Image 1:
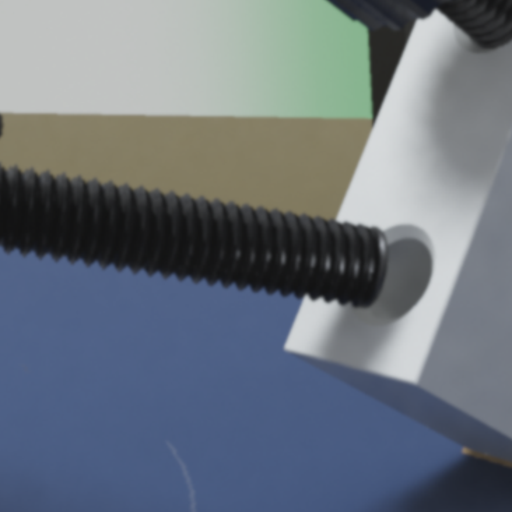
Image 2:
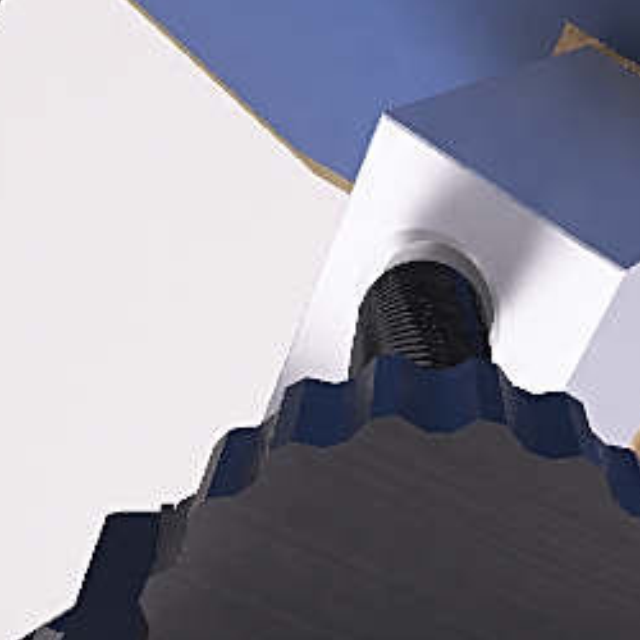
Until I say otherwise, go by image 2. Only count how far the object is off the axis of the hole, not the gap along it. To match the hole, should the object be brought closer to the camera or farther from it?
Farther
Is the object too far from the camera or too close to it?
Too close to the camera, by 1.1 mm.
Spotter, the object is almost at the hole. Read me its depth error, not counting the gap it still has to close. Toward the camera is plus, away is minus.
+1.1 mm
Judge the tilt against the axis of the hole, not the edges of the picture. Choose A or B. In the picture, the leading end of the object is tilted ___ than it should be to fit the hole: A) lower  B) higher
B
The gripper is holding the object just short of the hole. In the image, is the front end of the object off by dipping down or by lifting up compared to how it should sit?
up
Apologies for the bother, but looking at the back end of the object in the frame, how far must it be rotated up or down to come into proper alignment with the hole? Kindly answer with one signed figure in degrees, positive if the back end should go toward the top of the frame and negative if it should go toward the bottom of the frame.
+12°
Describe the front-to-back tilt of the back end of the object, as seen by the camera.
Leaning toward the camera
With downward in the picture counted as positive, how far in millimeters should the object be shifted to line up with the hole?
-0.8 mm
